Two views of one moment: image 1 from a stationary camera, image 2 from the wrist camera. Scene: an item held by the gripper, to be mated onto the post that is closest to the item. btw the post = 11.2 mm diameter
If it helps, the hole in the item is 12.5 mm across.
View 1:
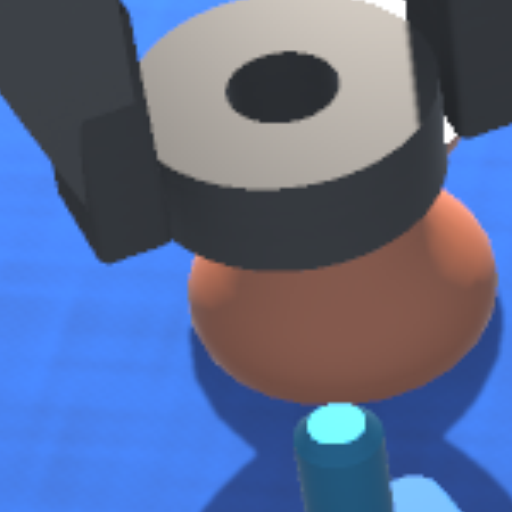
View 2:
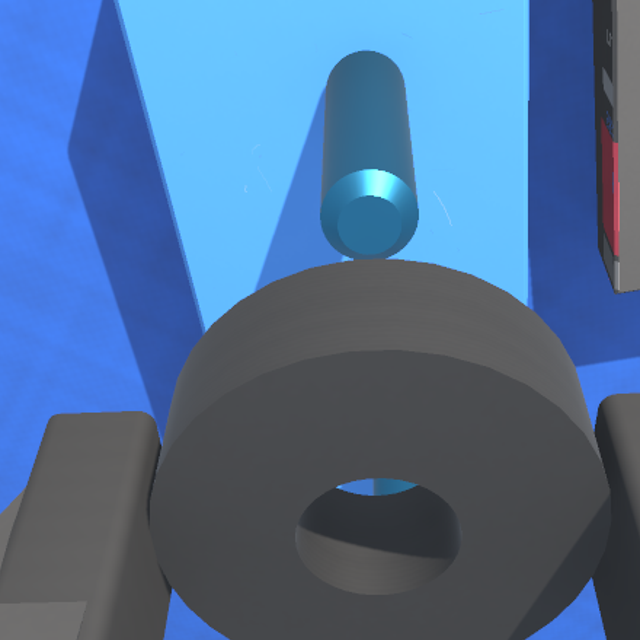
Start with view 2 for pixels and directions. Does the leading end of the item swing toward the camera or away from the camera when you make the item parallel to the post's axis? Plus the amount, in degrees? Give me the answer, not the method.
0 deg
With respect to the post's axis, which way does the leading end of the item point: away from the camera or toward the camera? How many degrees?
0 deg
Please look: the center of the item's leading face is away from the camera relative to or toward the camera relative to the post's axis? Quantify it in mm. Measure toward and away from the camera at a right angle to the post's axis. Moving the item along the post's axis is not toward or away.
0.5 mm toward
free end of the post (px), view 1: [336, 423]
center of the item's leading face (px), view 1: [296, 172]
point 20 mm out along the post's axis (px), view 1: [317, 298]
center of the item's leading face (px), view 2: [375, 440]
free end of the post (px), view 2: [369, 225]
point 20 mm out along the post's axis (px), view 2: [372, 325]
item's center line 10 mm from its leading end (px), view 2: [377, 525]
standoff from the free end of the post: 38.0 mm
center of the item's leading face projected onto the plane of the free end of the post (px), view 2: [368, 221]
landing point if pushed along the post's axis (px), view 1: [334, 421]
